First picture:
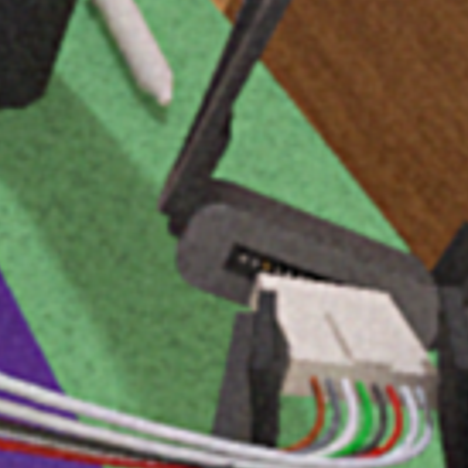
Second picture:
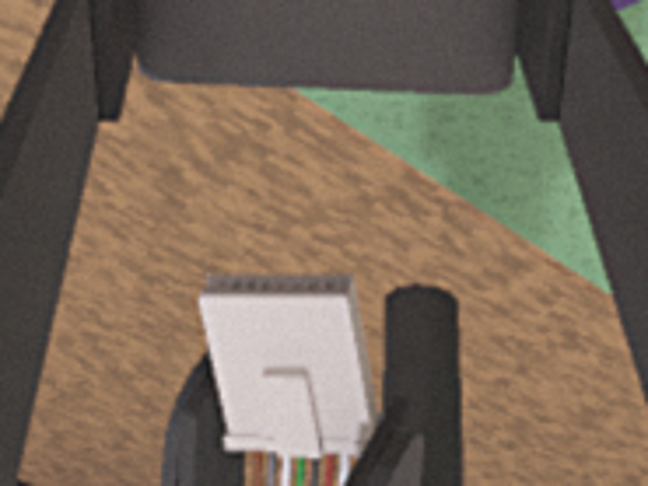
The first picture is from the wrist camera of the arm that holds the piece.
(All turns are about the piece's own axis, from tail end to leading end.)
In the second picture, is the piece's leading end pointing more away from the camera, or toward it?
Toward
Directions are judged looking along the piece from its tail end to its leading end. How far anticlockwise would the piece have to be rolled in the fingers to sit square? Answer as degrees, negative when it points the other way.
17
